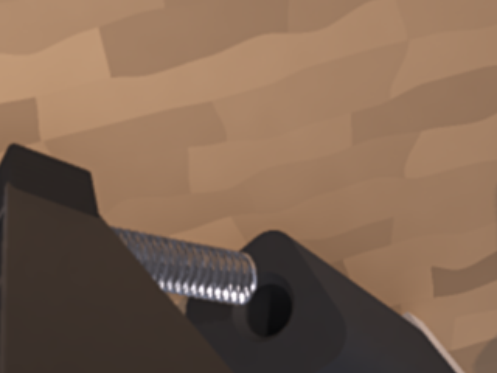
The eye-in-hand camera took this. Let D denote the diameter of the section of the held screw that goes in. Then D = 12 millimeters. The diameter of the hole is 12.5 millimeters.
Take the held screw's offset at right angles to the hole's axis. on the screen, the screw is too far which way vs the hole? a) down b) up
b

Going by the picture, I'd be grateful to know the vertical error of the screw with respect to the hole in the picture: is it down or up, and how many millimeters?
Up, 2.7 mm

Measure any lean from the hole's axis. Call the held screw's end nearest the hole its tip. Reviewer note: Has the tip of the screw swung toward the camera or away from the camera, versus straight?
The tip has swung 8° toward the camera.

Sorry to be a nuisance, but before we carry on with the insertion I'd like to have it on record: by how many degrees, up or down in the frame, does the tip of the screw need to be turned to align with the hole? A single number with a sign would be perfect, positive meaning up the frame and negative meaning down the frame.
-20°

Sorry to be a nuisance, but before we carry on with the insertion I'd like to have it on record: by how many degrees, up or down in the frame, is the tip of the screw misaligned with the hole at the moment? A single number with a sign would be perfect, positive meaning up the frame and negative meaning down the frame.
+20°

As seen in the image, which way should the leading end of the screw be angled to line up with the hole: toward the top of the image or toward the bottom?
bottom
